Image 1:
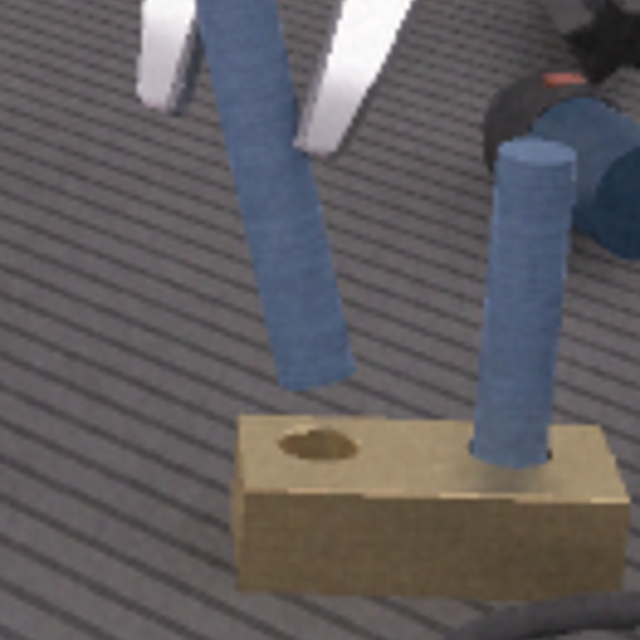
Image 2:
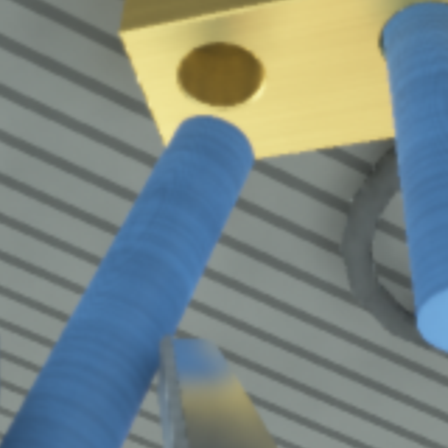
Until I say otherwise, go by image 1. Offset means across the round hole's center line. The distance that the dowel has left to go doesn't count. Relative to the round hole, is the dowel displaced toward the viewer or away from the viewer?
Toward the viewer
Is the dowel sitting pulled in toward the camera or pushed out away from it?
Pulled in toward the camera, 3 mm.
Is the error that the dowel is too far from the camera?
No
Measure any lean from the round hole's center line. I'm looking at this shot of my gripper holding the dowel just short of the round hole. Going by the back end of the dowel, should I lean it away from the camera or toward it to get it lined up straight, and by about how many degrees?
Toward the camera, 4°
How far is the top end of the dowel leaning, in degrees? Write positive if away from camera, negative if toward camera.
+4°
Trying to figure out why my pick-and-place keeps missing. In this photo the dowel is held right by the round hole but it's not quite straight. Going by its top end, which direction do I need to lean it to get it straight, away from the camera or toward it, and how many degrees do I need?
Toward the camera, 4°
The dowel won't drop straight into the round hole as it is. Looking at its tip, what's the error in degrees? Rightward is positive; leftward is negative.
+16°
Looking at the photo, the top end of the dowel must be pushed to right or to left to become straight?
right
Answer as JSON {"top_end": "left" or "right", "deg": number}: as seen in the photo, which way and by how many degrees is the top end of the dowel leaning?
{"top_end": "left", "deg": 16}
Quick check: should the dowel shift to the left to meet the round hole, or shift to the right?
It should shift to the right.
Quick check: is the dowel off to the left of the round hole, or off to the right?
It's off to the left.
